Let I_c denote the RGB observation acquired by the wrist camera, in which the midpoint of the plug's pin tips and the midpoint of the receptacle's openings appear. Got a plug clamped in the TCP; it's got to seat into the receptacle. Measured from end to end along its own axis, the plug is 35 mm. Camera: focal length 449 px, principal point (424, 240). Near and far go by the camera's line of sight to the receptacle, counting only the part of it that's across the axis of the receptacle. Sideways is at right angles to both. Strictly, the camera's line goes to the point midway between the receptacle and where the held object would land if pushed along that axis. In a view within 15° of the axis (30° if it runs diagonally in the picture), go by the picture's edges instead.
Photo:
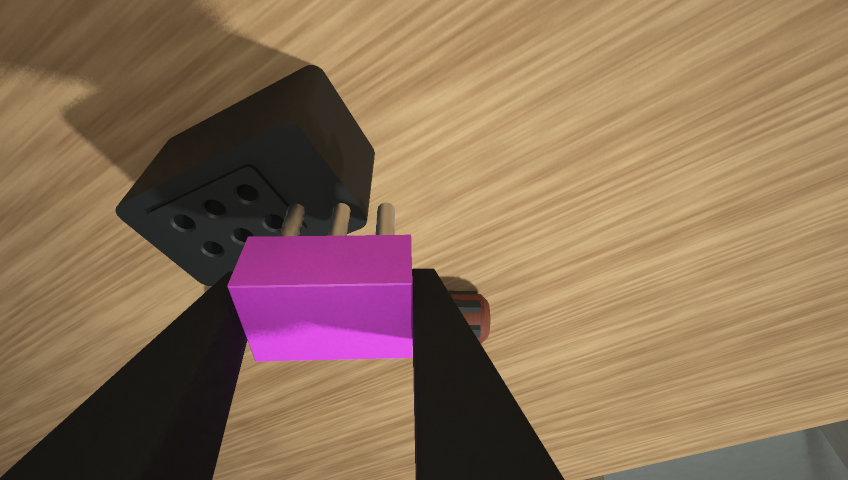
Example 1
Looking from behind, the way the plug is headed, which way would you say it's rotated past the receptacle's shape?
Clockwise.

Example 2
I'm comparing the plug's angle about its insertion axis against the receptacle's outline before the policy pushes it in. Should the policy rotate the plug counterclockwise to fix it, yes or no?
Yes.

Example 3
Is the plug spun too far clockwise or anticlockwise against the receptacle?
clockwise

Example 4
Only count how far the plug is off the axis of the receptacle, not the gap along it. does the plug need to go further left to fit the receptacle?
yes

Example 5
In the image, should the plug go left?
Yes

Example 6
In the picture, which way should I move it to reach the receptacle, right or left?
left

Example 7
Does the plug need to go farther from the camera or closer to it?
Farther from the camera, by 19 mm.

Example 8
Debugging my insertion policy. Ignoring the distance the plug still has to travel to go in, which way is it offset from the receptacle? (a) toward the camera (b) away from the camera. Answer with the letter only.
a

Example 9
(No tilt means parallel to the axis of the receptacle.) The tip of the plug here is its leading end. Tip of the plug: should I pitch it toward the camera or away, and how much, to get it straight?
Toward, 3°

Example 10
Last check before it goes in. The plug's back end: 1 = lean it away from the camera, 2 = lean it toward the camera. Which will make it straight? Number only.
1
